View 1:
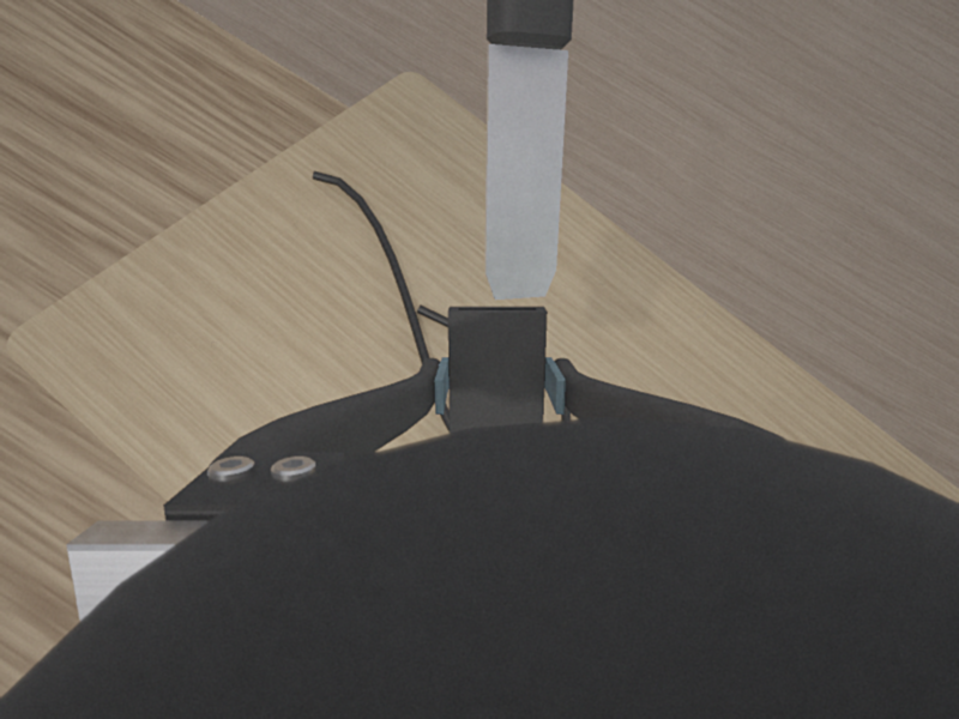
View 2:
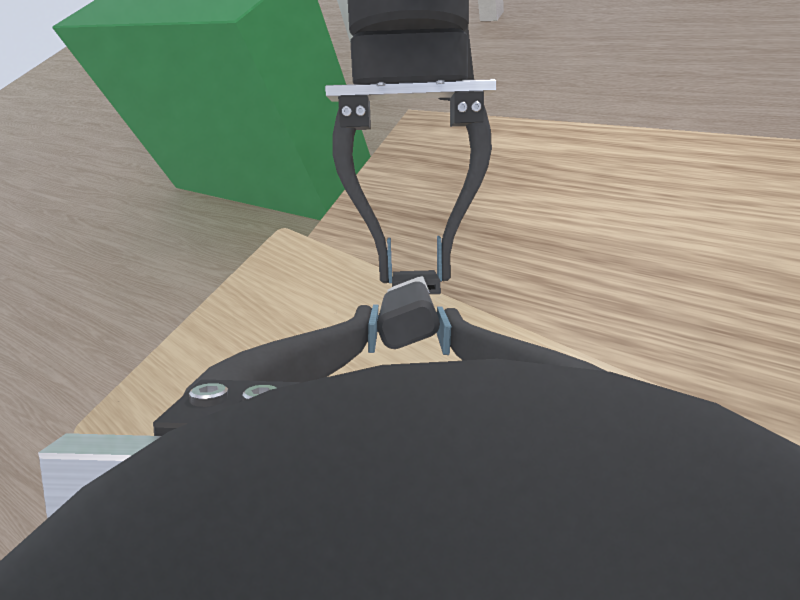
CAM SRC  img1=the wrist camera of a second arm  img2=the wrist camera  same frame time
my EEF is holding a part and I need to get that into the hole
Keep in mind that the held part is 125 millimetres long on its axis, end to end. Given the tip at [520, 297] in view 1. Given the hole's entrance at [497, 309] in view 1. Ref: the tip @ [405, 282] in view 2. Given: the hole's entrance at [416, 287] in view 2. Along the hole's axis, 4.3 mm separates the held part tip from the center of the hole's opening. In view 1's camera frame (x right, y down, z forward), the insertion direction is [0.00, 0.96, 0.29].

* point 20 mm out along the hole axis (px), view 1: [497, 243]
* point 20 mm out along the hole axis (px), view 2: [417, 293]
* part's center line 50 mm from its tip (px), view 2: [406, 294]
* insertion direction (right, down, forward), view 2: [-0.01, -0.20, 0.98]
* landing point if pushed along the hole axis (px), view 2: [405, 281]
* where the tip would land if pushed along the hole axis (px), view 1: [519, 312]

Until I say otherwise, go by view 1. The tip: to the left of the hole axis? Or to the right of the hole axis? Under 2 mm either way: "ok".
right

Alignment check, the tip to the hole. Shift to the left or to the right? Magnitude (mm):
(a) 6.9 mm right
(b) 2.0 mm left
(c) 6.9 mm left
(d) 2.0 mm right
c

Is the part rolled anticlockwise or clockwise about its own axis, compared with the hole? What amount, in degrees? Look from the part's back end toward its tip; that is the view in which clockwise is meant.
anticlockwise, 19°

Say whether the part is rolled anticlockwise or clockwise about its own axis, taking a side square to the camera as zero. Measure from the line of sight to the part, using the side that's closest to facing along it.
anticlockwise

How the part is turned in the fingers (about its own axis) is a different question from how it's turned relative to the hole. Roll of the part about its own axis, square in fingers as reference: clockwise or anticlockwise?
anticlockwise

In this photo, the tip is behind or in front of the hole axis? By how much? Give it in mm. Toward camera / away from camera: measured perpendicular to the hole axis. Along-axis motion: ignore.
in front, 4.0 mm

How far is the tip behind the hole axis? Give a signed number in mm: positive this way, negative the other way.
-4.0

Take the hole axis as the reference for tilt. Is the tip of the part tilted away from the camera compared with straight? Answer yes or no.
yes
